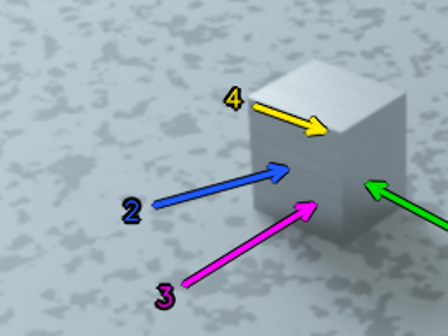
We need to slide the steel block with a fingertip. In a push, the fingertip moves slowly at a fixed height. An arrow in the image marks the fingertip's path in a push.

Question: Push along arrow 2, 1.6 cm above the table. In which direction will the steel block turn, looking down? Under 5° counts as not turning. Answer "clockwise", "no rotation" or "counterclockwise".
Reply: clockwise
